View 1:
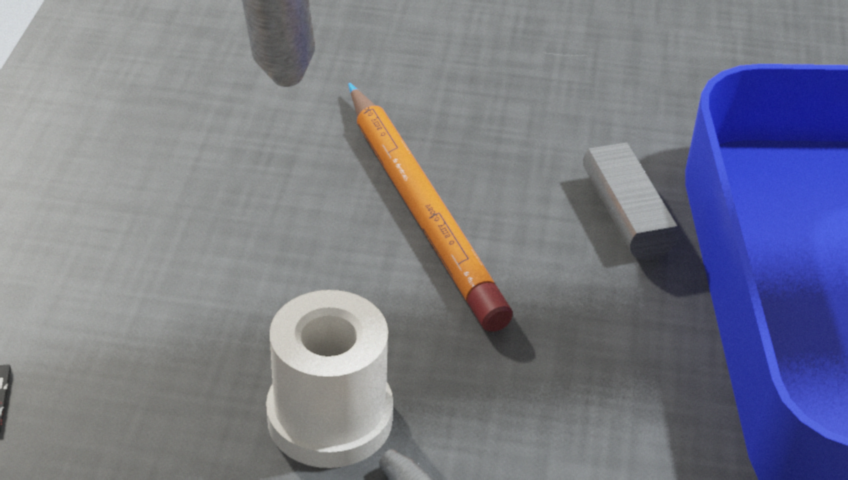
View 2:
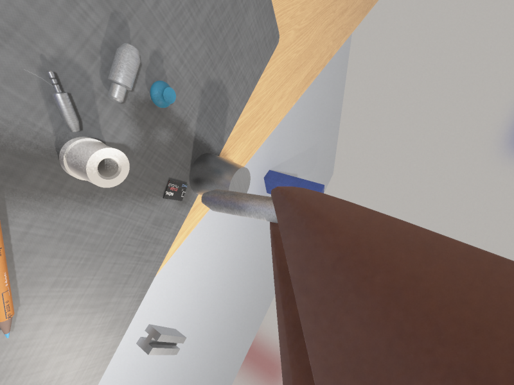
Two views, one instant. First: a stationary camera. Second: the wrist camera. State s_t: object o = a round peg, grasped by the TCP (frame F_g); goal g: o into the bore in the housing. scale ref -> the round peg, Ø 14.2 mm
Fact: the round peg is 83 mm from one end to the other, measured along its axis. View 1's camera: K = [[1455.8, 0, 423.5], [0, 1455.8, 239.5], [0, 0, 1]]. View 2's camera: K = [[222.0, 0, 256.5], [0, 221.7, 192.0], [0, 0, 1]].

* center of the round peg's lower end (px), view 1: (287, 75)
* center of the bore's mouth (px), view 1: (328, 331)
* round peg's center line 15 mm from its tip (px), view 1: (279, 27)
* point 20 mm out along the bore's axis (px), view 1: (328, 279)
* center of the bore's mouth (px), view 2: (109, 168)
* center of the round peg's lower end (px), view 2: (204, 198)
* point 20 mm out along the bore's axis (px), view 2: (124, 174)
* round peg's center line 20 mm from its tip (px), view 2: (232, 202)
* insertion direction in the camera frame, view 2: [-0.86, -0.29, 0.43]
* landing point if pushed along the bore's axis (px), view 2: (121, 165)
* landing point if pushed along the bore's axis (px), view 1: (297, 344)

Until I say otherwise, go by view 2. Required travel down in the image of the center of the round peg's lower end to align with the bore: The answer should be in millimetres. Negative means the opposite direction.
5.5

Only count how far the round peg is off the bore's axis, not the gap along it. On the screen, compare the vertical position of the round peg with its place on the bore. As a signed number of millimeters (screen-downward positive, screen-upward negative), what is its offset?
-5.5 mm

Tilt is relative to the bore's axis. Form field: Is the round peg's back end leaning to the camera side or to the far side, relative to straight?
The back end leans 4° to the far side.

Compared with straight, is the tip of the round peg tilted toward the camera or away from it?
The tip is tilted 4° toward the camera.

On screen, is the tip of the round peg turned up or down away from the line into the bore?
down

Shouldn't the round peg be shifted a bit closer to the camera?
Yes

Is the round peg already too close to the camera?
No
